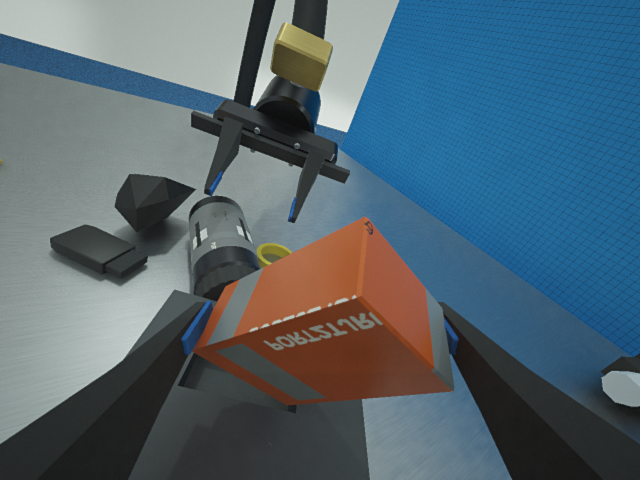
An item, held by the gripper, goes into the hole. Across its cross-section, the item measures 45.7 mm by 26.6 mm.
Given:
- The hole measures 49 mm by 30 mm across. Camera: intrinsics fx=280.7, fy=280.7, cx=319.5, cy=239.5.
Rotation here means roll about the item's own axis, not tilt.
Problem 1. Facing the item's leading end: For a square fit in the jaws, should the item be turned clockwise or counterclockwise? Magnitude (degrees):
Clockwise, 16°
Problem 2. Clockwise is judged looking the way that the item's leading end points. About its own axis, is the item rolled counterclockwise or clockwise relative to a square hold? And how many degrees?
Clockwise, 16°
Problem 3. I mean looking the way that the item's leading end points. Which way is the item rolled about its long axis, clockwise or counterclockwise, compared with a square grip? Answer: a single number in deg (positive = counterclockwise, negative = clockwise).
-16
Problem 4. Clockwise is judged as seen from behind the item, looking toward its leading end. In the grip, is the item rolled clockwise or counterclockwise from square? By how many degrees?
Clockwise, 16°
